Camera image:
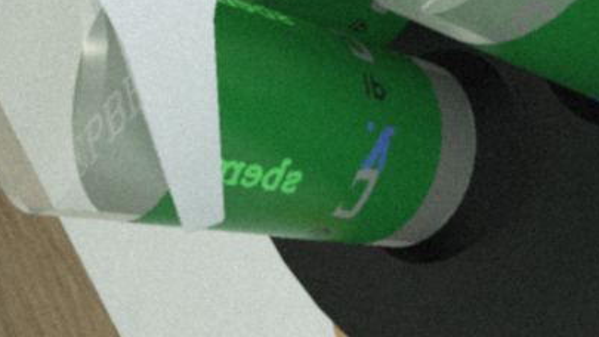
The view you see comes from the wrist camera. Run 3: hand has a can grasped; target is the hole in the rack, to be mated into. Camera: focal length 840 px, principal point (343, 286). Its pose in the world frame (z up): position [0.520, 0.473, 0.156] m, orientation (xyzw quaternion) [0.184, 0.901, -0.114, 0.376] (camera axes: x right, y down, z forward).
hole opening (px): (428, 157)
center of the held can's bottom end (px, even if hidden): (407, 155)
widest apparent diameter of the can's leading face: 165 px
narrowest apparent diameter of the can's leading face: 120 px
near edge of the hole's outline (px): (513, 179)
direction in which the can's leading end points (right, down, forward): [0.72, 0.03, 0.69]
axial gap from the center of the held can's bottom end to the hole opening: 8 mm
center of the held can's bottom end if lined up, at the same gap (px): (403, 150)
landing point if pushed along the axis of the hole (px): (433, 162)

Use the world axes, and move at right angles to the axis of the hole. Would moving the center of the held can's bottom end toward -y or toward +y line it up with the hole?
-y

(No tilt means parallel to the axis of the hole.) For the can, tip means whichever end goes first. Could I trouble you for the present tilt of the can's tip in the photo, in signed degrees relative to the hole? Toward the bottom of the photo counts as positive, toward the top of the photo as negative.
-2°

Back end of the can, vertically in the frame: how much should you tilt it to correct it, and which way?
2°, up

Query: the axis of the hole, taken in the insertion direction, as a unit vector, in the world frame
[0.00, 0.00, -1.00]

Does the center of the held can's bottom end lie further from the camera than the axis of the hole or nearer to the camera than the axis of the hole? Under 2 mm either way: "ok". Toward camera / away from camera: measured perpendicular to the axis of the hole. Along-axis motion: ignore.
ok

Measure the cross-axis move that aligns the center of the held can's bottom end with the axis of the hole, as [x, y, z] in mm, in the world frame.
[0.6, -1.6, 0.0]

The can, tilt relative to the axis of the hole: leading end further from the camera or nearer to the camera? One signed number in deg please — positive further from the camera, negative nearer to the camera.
1
